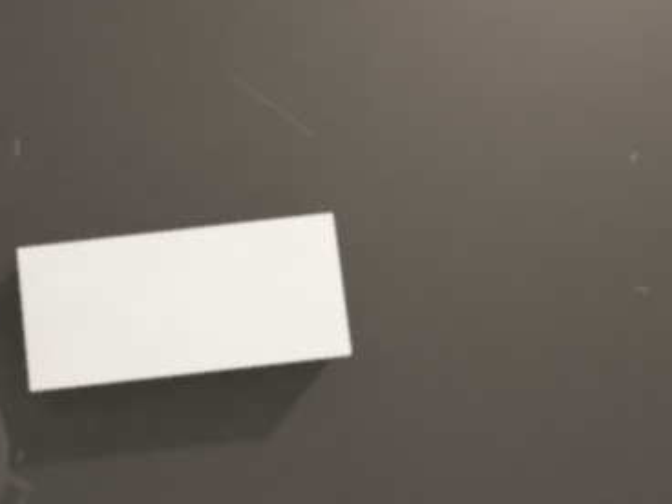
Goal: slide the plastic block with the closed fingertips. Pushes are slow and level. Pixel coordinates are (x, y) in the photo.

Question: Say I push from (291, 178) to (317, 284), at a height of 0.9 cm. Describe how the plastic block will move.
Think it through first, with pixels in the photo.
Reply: In the photo, it goes mostly down.
The center of mass is at (182, 302).
The push's line passes right of the center of mass.
Pushing down, right of the center of mass, turns it clockwise.
Answer: It slides, and turns clockwise by about 20° (seen from above).
